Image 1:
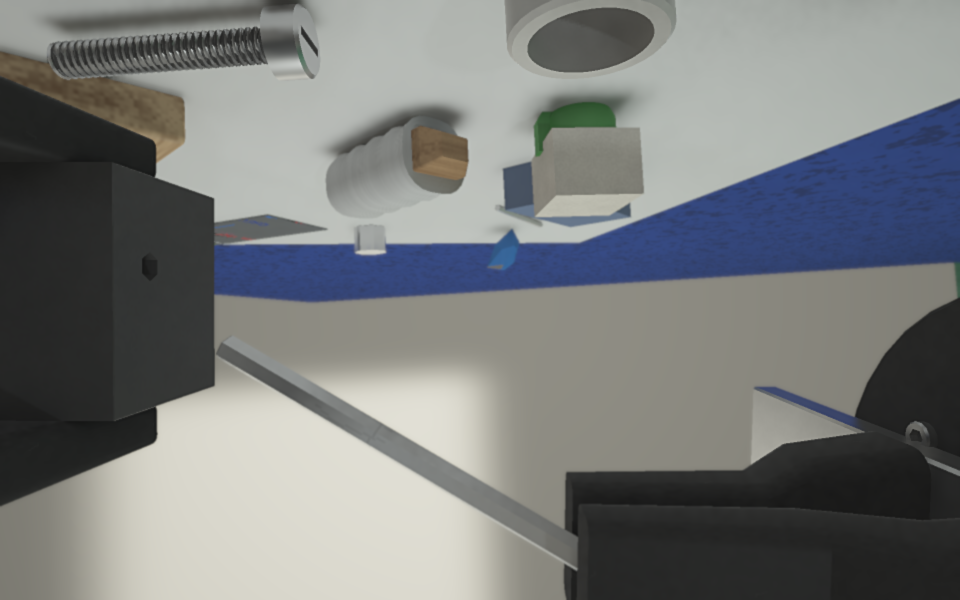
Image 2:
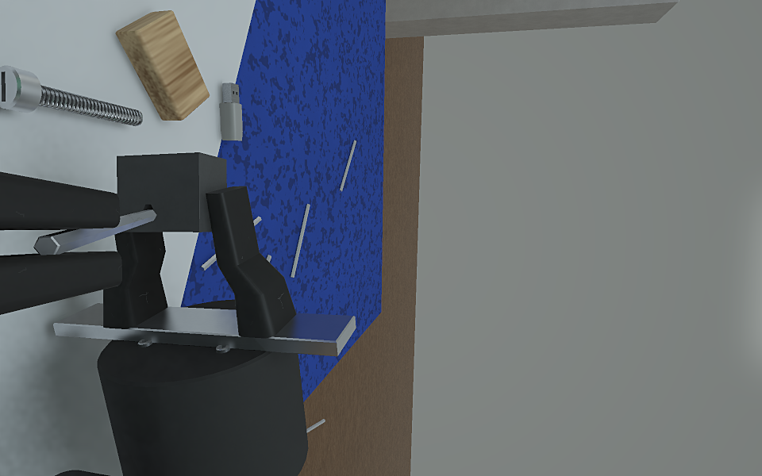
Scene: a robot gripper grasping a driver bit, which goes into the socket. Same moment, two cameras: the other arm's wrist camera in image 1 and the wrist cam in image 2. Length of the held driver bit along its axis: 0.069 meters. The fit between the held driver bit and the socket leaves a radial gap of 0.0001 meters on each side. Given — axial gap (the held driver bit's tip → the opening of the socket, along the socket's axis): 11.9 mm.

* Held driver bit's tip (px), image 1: (224,346)
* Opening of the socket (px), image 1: (149,266)
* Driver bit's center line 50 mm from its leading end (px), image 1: (539,531)
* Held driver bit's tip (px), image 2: (150,215)
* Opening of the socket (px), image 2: (148,209)
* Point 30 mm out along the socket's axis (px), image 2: (68,205)
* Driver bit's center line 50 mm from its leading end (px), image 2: (89,233)
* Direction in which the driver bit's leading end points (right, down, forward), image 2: [-0.25, -0.13, 0.96]
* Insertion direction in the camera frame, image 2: [0.23, -0.02, 0.97]
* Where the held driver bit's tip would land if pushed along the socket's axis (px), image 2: (176,216)
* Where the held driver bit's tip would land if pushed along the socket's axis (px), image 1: (140,346)
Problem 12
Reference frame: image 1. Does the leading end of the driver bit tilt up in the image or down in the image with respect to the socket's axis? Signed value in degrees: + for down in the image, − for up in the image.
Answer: -28
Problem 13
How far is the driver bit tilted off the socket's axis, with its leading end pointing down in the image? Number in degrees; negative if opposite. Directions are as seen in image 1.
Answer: -28
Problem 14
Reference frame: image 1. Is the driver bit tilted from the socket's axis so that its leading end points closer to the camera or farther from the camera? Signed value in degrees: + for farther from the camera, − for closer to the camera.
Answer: 6
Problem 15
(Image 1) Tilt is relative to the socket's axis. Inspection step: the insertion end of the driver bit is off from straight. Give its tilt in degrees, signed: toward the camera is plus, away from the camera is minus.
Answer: -6°
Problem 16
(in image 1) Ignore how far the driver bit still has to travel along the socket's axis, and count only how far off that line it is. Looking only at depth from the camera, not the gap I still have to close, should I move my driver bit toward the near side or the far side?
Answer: Toward the far side.
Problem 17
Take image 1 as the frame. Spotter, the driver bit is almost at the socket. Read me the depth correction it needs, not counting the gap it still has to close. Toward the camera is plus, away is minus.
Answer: -2.1 mm
